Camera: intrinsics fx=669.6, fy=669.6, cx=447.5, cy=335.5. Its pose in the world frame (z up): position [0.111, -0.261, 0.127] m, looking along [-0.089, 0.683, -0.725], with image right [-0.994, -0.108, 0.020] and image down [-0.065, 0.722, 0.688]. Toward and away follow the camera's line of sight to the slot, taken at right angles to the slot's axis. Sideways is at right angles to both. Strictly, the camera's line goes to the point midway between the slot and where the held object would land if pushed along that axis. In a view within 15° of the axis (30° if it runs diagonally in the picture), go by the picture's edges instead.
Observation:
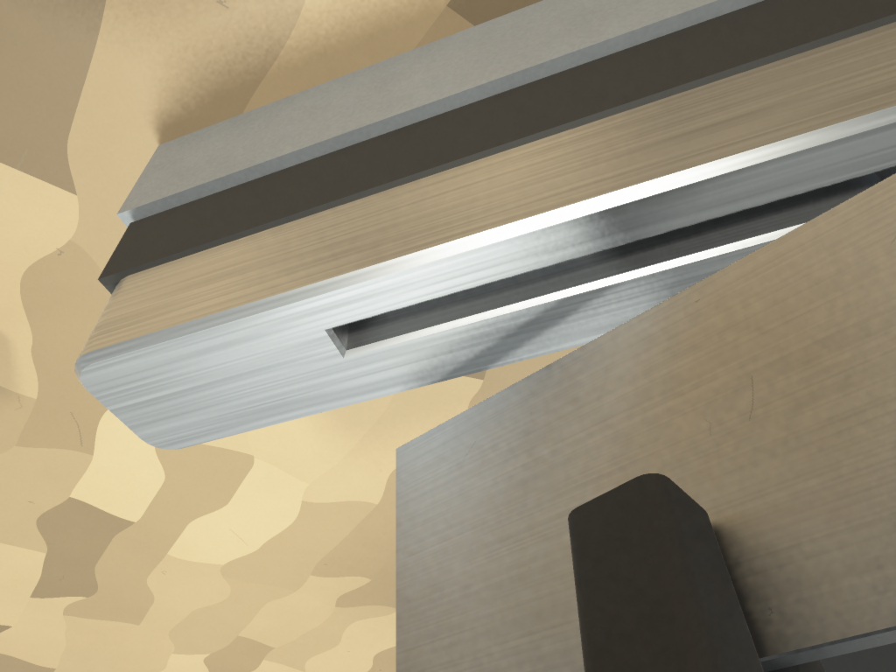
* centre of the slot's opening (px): (594, 271)
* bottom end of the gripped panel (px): (613, 339)
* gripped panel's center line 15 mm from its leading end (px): (643, 450)
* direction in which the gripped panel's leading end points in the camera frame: [-0.05, -0.76, 0.65]
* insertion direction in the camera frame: [-0.02, -0.69, 0.73]
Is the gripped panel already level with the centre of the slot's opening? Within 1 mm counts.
no
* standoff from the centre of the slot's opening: 8.8 mm
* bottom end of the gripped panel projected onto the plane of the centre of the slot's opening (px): (599, 292)
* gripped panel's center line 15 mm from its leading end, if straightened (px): (642, 441)
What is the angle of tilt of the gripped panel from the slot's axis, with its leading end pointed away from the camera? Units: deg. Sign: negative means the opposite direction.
-6
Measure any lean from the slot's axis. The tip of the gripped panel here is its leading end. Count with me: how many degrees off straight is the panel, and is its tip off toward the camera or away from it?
6 degrees, toward the camera.
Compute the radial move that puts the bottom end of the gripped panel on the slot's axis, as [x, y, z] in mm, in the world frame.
[1.5, -3.3, 0.0]
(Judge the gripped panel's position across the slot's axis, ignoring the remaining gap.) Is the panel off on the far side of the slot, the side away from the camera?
Yes
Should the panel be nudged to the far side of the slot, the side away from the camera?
No
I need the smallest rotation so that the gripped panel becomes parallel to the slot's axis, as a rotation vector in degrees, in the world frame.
[6, 2, 0]
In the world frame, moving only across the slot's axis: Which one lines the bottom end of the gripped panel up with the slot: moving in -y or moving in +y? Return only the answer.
-y
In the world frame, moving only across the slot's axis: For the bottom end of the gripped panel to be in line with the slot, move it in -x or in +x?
+x
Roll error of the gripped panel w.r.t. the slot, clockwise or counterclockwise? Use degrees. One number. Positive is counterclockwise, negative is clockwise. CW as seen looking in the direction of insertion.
23
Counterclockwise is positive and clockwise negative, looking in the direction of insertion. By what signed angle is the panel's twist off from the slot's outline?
+23°
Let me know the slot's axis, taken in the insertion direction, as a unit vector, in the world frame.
[0.00, 0.00, -1.00]
